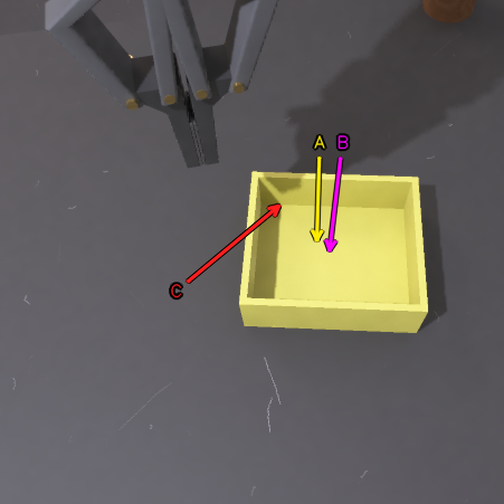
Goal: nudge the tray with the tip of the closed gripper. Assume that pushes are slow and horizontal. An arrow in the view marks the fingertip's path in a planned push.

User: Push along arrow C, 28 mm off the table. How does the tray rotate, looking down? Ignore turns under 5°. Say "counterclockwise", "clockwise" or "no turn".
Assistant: clockwise
